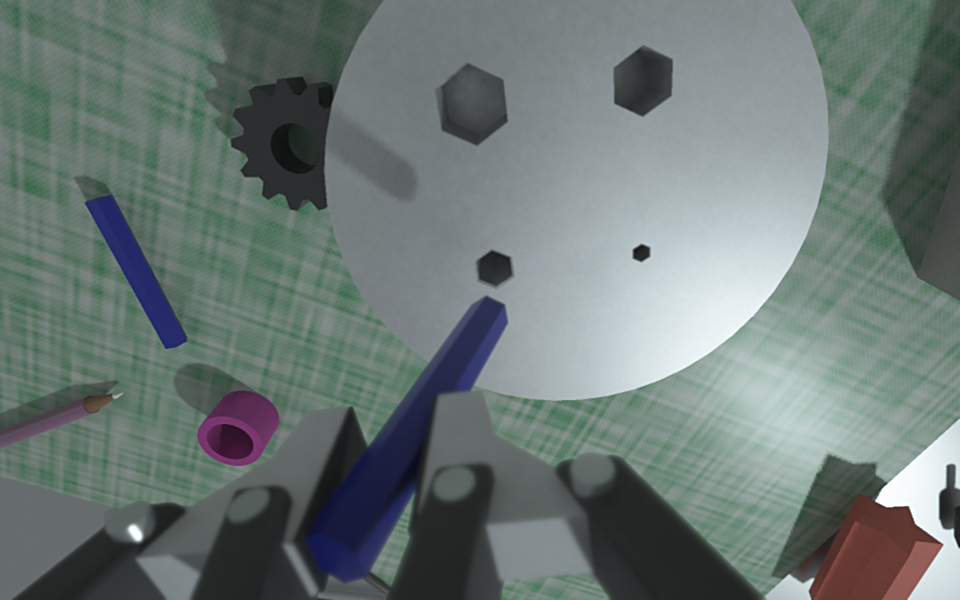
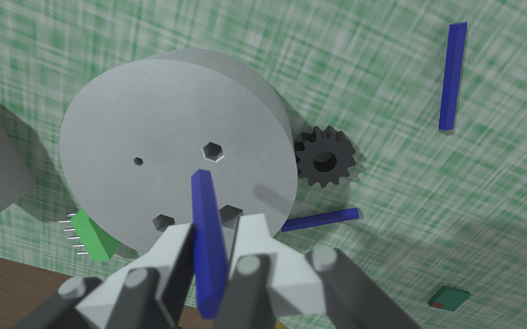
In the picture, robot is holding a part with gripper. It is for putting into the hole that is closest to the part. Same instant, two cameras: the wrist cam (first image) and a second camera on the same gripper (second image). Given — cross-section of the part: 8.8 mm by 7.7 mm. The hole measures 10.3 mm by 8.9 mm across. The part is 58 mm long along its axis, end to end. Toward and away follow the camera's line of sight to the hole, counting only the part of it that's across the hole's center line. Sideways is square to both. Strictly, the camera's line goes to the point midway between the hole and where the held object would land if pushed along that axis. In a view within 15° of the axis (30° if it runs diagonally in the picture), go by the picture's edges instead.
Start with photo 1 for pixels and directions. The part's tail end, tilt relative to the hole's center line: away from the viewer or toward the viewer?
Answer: away

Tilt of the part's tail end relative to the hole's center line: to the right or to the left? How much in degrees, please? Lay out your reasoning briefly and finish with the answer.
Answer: Leading end at [489, 313]
50 mm back along its center line: [369, 501]
If it were straight, that would be at [480, 506]
The difference has a component of 113.9 px to the left
At about 7.94 px/mm, that's 113.9 / 7.94 = 14.3 mm
Its tail end leans asin(14.3 / 50) = 17° that way, so its leading end points to the right
Answer: left, 17 deg

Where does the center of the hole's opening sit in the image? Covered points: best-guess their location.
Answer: [494, 269]

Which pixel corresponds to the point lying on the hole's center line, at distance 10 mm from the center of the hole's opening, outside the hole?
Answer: [493, 285]

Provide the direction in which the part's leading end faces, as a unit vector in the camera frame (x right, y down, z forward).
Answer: [0.31, -0.46, 0.83]

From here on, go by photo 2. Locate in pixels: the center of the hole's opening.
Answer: [212, 152]

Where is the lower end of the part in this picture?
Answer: [202, 178]

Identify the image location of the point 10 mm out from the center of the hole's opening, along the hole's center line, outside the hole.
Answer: [208, 162]

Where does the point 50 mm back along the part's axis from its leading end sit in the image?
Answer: [213, 275]

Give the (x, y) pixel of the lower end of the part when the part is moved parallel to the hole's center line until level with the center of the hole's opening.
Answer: [214, 152]

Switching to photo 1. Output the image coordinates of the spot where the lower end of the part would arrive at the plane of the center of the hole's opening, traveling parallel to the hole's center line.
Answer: [491, 269]

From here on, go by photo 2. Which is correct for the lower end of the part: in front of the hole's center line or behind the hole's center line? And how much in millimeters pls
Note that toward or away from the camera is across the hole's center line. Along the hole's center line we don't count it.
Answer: in front, 0.3 mm

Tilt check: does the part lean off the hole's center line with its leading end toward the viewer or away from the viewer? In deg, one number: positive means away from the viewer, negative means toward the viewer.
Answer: 10

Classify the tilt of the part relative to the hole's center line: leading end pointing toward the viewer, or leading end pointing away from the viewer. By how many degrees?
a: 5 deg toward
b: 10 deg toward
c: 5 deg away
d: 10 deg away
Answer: d
